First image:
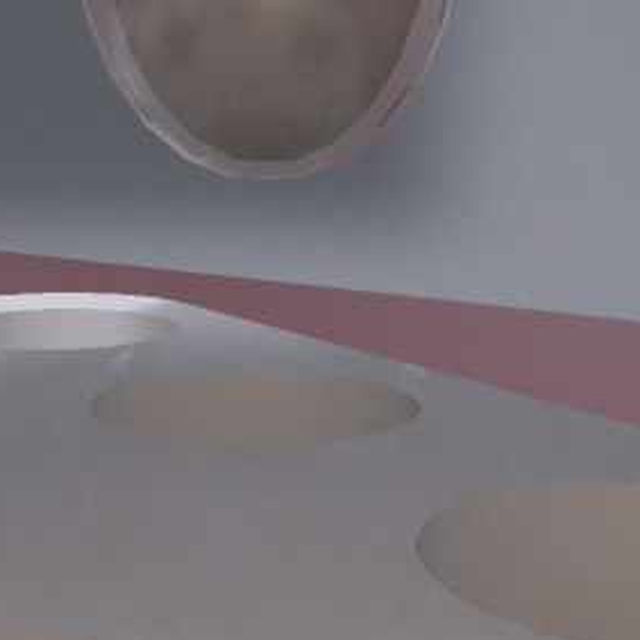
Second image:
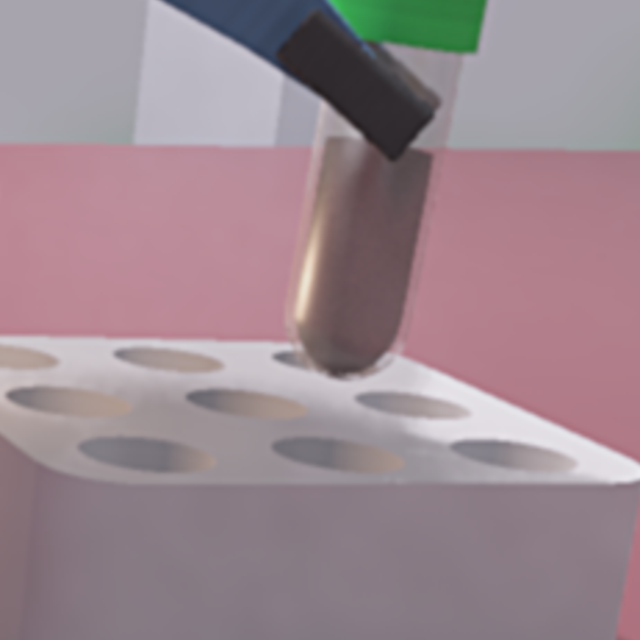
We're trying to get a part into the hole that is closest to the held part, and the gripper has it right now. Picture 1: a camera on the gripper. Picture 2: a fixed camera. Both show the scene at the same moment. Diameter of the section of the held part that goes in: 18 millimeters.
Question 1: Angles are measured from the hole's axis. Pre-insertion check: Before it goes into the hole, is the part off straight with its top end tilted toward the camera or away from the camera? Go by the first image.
Its top end is tilted 3° away from the camera.

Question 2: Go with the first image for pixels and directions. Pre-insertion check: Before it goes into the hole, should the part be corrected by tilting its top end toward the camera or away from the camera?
Its top end should be tilted 3° toward the camera.

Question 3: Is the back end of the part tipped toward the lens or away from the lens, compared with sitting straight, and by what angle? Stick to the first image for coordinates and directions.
Away from the lens, 3°

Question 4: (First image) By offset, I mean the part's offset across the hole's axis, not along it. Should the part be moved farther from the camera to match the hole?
Yes
